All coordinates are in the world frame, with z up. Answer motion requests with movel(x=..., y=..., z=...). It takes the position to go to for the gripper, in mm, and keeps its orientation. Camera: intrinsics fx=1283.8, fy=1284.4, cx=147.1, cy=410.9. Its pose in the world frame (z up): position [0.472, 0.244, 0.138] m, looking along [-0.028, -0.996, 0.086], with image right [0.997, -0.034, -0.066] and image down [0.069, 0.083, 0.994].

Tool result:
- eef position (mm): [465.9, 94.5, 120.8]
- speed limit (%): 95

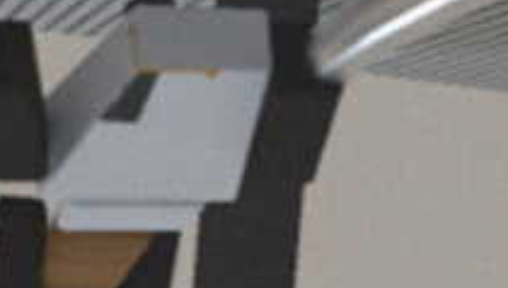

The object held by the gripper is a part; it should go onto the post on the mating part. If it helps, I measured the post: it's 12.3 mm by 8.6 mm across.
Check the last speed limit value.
95%
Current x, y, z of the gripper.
[465.9, 94.5, 120.8]
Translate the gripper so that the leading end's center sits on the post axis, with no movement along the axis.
movel(x=466.1, y=94.8, z=122.2)
